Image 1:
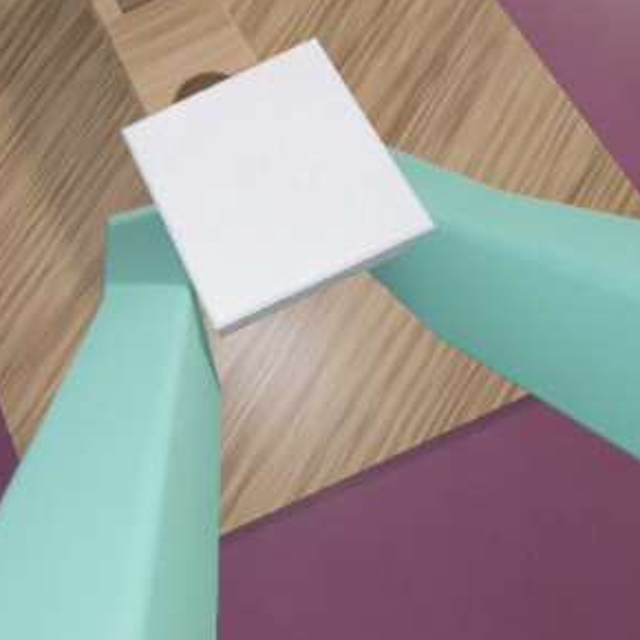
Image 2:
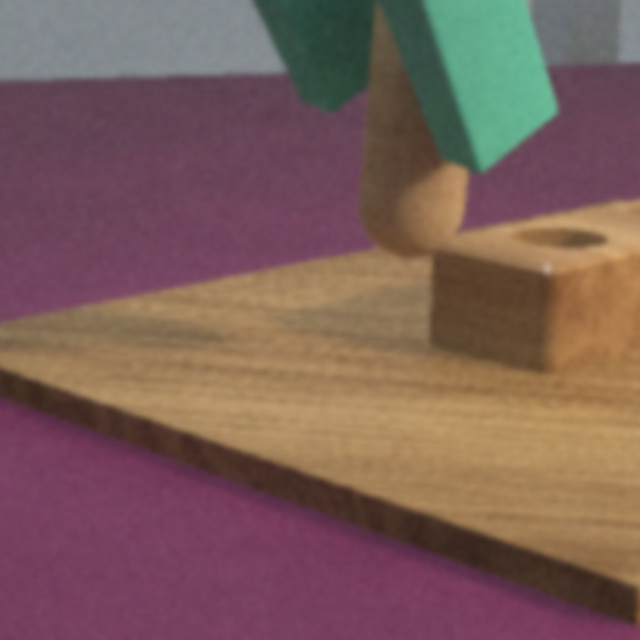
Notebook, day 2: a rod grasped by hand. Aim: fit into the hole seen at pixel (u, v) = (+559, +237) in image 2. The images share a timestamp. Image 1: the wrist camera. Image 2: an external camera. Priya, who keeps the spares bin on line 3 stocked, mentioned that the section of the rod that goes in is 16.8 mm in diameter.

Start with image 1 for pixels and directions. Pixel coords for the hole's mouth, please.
[210, 109]
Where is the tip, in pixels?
[262, 260]
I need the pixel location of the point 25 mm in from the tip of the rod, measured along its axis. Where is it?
[264, 233]
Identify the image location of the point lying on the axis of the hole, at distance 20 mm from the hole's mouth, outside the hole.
[202, 73]
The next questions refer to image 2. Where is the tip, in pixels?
[406, 255]
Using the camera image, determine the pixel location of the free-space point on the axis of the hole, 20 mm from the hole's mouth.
[564, 124]
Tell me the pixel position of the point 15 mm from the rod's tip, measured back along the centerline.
[415, 164]
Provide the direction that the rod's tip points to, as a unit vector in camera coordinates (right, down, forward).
[-0.10, 0.98, 0.15]
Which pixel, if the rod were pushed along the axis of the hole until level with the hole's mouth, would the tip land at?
[406, 260]
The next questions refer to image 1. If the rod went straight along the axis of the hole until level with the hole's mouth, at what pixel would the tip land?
[262, 260]
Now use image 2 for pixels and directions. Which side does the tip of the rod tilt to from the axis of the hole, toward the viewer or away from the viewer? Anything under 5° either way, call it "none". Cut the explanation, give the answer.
none
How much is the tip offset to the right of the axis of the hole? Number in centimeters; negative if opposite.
-2.5
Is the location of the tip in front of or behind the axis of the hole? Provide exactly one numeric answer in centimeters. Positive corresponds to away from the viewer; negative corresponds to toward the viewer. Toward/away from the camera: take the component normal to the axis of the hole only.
-2.3
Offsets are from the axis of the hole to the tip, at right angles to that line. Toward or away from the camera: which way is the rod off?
Toward the camera
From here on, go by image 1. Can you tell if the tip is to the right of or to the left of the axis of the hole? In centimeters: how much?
0.9 cm right
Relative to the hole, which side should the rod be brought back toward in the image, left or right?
Left
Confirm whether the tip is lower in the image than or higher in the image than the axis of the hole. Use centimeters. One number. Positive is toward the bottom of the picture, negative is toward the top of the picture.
3.3
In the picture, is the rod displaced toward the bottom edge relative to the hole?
Yes
